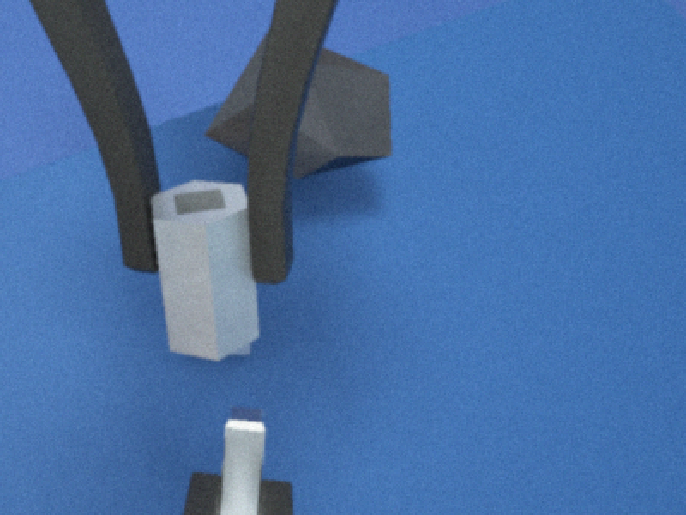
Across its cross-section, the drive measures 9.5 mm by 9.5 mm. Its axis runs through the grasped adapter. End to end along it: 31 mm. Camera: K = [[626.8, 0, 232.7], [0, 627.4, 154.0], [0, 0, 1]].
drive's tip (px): x=246, y=414
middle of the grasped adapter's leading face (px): x=211, y=329
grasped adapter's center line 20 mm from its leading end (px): x=204, y=248
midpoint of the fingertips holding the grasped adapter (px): x=208, y=269
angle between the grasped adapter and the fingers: 0.0°
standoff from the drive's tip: 23.0 mm
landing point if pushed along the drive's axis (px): x=204, y=431
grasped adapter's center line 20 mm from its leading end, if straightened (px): x=218, y=238
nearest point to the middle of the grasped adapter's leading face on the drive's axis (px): x=253, y=318
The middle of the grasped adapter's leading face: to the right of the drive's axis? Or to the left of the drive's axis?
left
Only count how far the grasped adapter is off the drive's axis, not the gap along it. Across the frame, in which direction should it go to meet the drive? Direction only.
right
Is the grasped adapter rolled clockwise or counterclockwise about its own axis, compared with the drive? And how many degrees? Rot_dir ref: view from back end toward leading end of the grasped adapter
12.2° counterclockwise
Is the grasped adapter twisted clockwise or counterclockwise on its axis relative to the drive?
counterclockwise
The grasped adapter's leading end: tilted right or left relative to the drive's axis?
right
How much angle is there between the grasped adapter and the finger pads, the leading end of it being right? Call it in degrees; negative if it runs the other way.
0.0
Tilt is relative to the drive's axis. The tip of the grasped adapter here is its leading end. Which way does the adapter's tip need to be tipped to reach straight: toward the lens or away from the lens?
Toward the lens, by 17.7°.
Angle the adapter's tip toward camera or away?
toward
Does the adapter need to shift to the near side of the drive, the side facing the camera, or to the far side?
far
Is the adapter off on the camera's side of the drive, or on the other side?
the camera's side
